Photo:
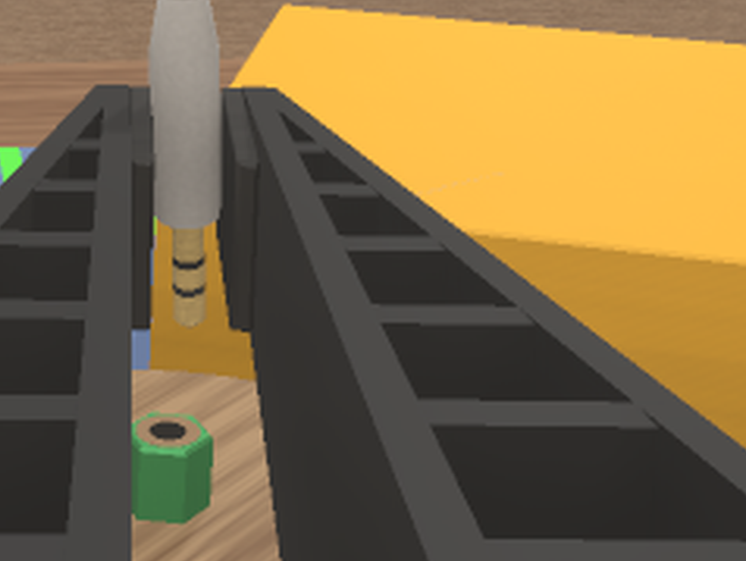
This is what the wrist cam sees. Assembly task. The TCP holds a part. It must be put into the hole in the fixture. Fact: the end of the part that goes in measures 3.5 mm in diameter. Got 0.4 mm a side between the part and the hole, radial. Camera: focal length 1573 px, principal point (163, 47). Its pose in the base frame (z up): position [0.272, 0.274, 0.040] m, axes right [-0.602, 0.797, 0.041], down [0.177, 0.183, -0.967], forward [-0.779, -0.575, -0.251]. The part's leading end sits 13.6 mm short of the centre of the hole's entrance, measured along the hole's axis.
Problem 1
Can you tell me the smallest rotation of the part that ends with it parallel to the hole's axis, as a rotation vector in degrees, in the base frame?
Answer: [3, -10, 0]
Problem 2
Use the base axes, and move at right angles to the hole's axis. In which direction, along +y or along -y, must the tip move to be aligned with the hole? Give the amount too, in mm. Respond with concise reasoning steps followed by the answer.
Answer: Move right ≈ -1.8 mm, along [-0.58, 0.82, 0.00]
Move to the far side ≈ -0.1 mm, along [-0.82, -0.58, 0.00]
y: -1.8 × 0.82 + -0.1 × -0.58 = -1.4 mm
Answer: 1.4 mm -y
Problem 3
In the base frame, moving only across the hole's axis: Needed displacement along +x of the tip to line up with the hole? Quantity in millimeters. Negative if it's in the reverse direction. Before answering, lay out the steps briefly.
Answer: Move right ≈ -1.8 mm, along [-0.58, 0.82, 0.00]
Move to the far side ≈ -0.1 mm, along [-0.82, -0.58, 0.00]
x: -1.8 × -0.58 + -0.1 × -0.82 = 1.1 mm
Answer: 1.1
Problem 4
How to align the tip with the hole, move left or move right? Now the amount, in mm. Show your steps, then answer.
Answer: Tip at (189, 320), hole at (168, 431)
Gap along the axis ≈ 13.6 mm
Pushed straight in, it lands at (184, 431)
Its miss has a component of 16.3 px right
Scale that way ≈ 8.86 px/mm
Offset = 16.3 / 8.86 = 1.8 mm
Answer: 1.8 mm left
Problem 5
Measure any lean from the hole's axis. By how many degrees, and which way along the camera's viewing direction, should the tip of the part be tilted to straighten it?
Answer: 10° toward the camera
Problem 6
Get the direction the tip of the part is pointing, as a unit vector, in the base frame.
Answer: [-0.18, -0.06, -0.98]
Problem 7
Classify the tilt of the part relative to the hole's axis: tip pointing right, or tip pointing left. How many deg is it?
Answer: 3 degrees right
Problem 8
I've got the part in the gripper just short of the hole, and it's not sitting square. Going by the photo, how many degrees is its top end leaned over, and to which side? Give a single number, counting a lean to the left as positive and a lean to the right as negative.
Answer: 3°
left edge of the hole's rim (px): (149, 430)
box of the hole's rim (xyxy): [149, 422, 186, 440]
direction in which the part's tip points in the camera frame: [0.02, 0.91, 0.42]
